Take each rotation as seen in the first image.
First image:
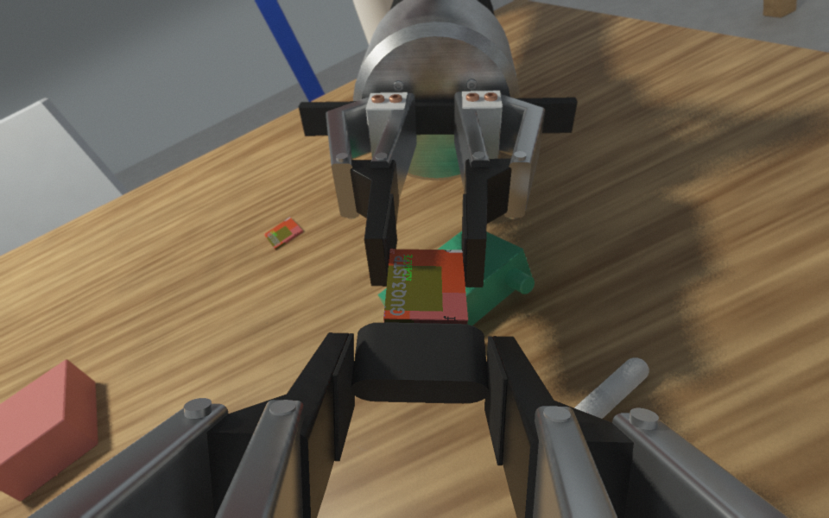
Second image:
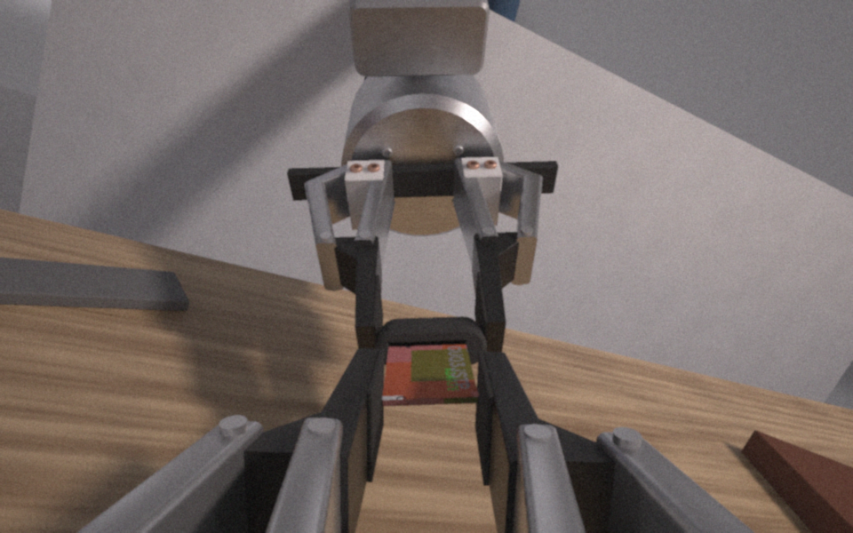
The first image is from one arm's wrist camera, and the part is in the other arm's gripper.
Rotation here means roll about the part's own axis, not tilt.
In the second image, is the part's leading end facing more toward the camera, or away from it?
away

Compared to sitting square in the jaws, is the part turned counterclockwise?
no

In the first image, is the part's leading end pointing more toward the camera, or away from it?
toward

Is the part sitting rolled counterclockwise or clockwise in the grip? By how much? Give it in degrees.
3° clockwise
